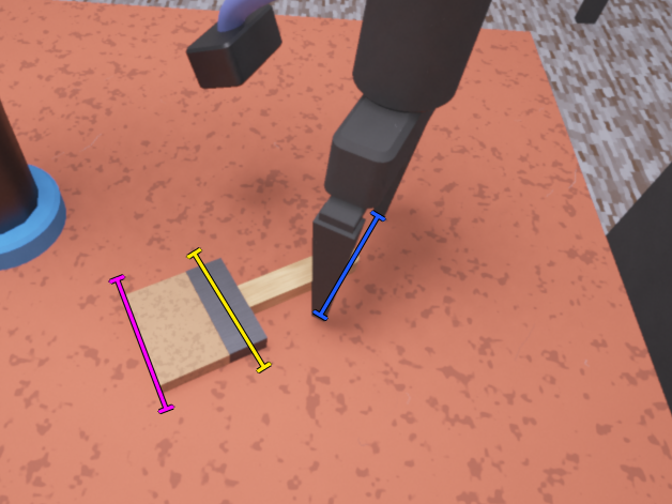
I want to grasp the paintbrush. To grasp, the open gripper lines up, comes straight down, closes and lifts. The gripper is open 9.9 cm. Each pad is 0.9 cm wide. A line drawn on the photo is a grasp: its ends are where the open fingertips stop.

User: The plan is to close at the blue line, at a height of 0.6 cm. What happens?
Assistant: A finger catches its edge, and pushes it aside.
